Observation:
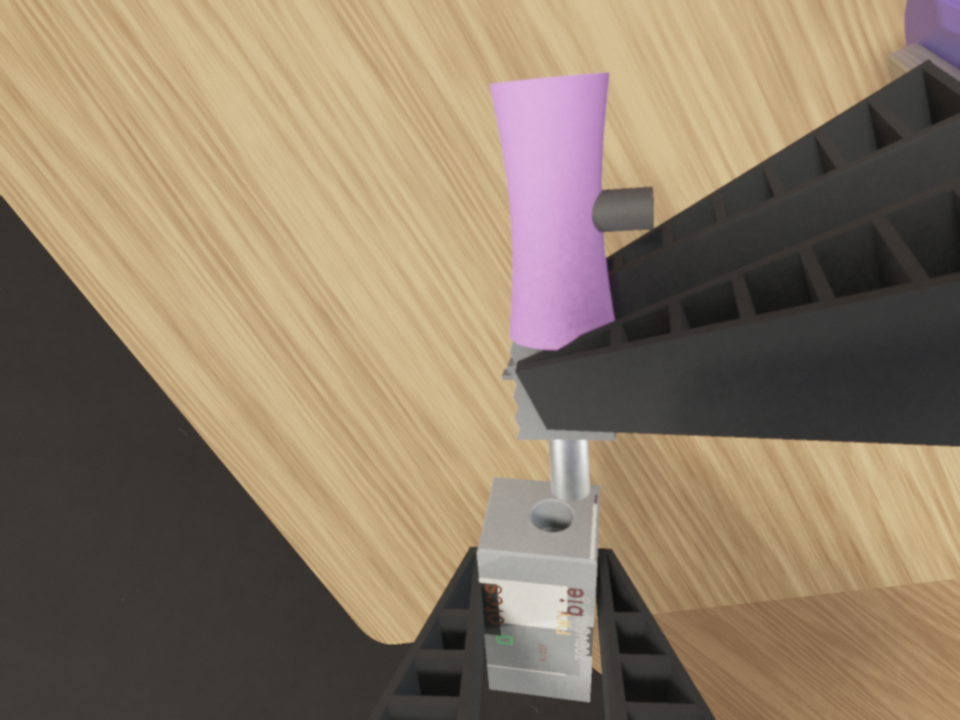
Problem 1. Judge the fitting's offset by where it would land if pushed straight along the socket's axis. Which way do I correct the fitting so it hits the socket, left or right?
left

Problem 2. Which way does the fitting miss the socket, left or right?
right

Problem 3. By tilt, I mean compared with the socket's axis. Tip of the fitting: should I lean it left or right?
Left.

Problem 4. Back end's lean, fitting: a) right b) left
b

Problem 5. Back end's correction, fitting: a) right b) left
a

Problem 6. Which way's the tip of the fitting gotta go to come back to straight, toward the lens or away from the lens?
Away

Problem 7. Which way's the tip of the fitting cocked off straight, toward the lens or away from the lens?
Toward

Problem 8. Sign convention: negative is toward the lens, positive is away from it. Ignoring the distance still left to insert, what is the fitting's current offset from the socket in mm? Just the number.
-1.9
